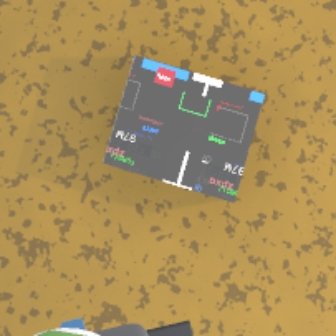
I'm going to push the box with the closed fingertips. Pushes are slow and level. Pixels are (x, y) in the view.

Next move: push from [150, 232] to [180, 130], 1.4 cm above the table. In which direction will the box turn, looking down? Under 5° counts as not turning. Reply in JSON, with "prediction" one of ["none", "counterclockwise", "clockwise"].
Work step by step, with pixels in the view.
In the view, it goes mostly up.
The center of mass is at [182, 128].
The push's line passes through the center of mass.
Pushing up, through the center of mass, slides it with almost no turn.
Answer: {"prediction": "none"}
